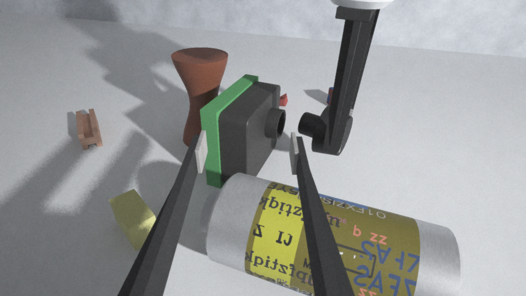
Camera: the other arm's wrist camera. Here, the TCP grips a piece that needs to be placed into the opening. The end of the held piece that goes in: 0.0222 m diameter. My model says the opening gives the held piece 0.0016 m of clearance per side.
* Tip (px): (302, 122)
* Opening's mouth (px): (281, 124)
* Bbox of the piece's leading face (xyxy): [297, 112, 307, 132]
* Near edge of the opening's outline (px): (278, 124)
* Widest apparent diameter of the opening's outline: 26 px
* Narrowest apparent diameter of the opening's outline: 6 px
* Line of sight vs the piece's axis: 71°
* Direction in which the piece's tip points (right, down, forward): [-0.85, -0.34, 0.41]
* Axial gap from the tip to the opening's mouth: 19.1 mm
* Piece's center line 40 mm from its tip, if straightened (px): (343, 131)
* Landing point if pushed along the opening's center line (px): (284, 118)
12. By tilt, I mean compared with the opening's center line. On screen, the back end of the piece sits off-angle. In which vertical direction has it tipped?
Down
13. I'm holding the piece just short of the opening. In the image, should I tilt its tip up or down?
Down
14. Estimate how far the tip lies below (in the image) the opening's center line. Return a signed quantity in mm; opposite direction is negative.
-6.6
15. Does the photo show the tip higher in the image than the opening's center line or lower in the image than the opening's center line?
Higher
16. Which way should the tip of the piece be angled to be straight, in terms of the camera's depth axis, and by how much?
Toward the camera, 9°
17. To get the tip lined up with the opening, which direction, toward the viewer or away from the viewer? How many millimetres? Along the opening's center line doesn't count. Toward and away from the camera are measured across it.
Can't tell exactly from this view: somewhere between 19.0 mm toward and 1.0 mm toward. I'd look again from closer, or from another side.
